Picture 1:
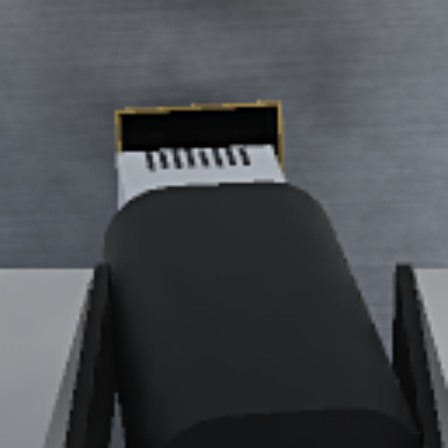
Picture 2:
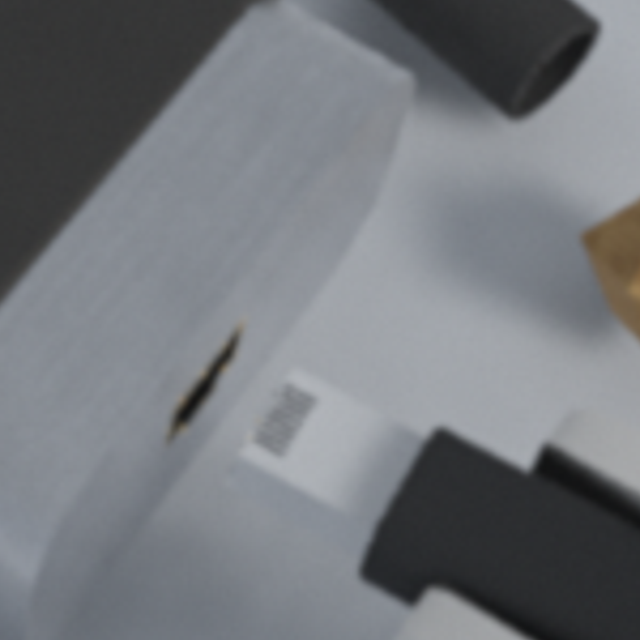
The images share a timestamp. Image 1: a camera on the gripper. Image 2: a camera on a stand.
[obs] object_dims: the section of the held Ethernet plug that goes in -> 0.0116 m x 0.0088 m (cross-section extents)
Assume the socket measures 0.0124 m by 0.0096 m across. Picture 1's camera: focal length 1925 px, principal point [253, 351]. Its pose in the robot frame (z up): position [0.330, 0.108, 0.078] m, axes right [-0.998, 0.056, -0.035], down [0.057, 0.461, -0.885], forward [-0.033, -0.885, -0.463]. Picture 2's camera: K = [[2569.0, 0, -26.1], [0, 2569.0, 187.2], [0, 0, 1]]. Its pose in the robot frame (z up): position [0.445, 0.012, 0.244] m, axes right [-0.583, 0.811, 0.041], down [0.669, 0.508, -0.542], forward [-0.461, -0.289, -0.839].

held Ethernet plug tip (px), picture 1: [194, 188]
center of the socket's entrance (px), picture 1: [200, 153]
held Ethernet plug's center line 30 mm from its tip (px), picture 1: [246, 371]
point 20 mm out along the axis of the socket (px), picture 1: [209, 258]
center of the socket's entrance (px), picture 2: [204, 383]
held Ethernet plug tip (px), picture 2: [258, 425]
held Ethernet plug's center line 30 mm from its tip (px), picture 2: [537, 576]
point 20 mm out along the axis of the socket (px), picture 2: [378, 493]
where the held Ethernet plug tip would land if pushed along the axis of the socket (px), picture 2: [200, 388]
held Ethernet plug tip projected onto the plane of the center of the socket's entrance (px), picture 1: [192, 155]

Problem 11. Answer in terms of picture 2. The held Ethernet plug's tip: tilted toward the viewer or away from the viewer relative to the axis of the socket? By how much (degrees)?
toward, 2°
